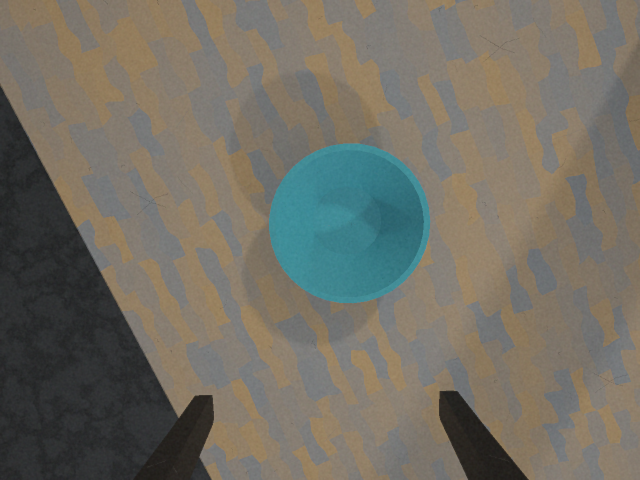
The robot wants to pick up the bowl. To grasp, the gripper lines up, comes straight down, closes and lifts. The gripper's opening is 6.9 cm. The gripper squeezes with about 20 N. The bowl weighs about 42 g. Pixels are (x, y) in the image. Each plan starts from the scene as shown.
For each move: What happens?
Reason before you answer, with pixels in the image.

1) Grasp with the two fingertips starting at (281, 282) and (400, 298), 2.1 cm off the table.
Way in: clear.
The fingers overlap it by 0.6 cm from their tips.
They meet a corner or a slope.
That's too steep for friction to hold.
Answer: It slips out as the fingers close.

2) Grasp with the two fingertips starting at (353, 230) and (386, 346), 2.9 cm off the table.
Way in: clear.
Between the pads: nothing. They close 0.3 cm short of it.
Answer: The fingers miss it, and close on air.
